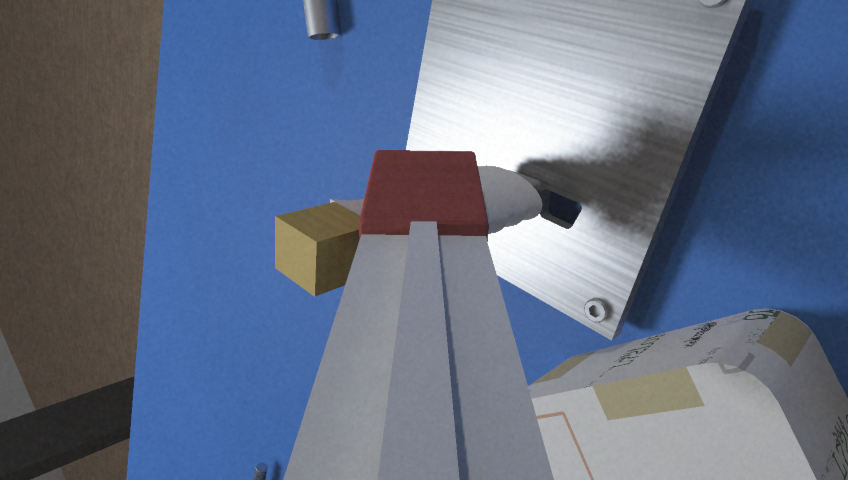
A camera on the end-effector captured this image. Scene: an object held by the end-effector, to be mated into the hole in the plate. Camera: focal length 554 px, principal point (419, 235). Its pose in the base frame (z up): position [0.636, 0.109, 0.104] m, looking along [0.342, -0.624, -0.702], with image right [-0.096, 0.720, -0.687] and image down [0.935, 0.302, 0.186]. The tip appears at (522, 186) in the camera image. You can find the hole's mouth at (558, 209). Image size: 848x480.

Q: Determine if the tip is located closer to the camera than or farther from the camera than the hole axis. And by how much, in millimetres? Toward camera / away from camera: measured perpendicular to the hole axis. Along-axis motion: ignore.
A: farther, 7.1 mm
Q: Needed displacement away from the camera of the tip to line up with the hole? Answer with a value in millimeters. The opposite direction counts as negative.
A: -7.1
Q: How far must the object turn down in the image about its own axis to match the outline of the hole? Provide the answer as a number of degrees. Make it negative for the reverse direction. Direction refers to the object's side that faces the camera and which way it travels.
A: 3
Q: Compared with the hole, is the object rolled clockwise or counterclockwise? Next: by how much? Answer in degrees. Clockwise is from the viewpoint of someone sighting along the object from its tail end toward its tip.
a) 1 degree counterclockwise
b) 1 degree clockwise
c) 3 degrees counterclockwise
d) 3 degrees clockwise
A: c
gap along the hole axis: 1.4 mm
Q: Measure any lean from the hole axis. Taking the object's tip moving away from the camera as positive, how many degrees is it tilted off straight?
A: -2°
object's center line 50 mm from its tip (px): (369, 232)
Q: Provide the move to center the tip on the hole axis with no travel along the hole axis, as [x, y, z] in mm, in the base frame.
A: [3.5, 9.9, 0.0]
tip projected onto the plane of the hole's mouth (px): (525, 185)
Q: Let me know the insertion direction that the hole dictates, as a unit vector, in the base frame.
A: [0.00, 0.00, -1.00]
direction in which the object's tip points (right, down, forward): [0.69, -0.23, 0.68]
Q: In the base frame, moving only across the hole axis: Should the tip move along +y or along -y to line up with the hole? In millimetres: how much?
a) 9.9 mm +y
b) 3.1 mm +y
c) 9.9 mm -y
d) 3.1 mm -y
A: a
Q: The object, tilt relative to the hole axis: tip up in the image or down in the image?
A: up
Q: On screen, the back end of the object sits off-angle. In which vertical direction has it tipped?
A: Down
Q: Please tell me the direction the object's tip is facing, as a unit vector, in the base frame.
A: [-0.05, 0.01, -1.00]
